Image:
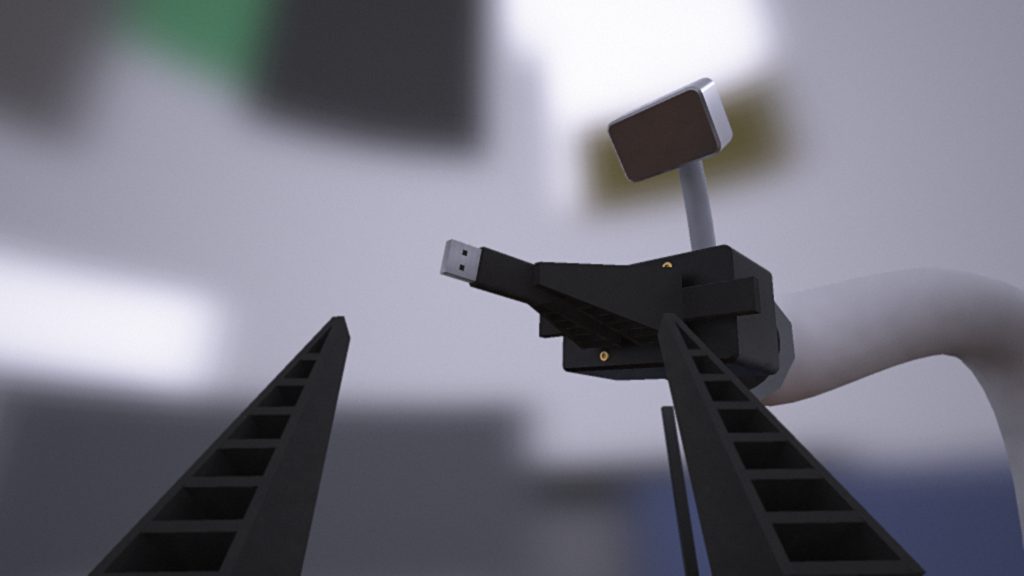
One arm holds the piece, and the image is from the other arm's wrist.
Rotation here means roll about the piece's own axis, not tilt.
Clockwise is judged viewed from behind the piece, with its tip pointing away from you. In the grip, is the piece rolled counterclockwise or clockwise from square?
Counterclockwise
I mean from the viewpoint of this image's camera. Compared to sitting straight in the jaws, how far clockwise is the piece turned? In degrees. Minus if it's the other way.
7
